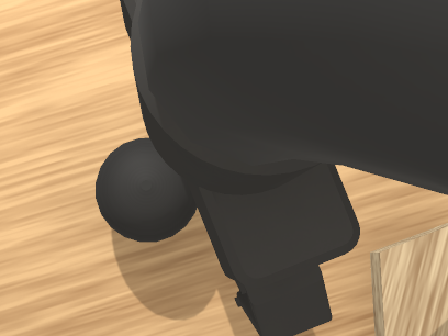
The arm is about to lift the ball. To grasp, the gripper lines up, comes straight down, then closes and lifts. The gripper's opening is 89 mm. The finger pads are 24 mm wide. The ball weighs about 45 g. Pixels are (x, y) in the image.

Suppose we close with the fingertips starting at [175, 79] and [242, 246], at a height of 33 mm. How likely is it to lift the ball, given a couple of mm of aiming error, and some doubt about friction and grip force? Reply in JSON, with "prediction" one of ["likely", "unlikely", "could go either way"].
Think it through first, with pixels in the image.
Way in: clear.
The fingers overlap it by 9 mm from their tips.
They meet a corner or a slope.
That's too steep for friction to hold.
Answer: {"prediction": "unlikely"}
